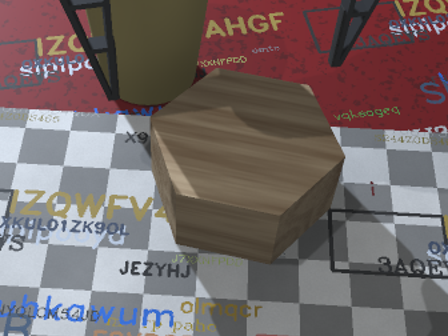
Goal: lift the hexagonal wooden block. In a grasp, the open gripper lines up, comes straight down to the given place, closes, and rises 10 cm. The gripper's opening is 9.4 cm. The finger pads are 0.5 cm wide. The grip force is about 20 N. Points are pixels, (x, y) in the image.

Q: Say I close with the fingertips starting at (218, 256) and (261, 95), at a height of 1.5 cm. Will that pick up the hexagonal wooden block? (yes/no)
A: yes
